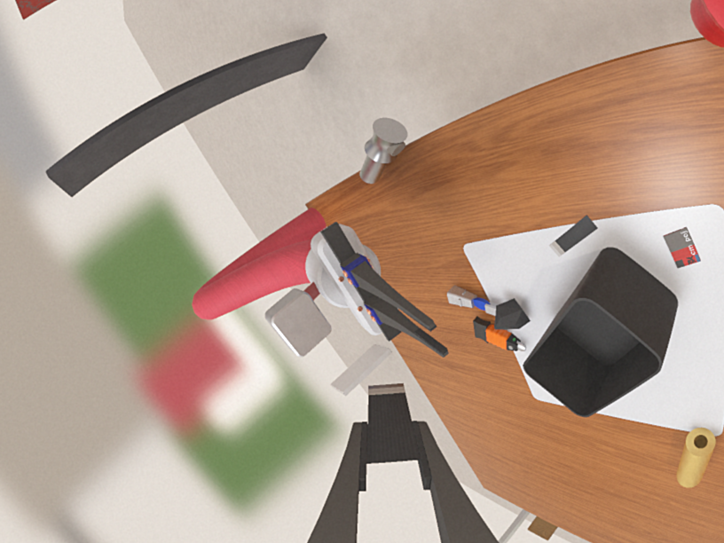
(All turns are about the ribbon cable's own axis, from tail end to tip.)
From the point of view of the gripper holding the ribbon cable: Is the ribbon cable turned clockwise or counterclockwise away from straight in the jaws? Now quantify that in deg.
counterclockwise, 4°
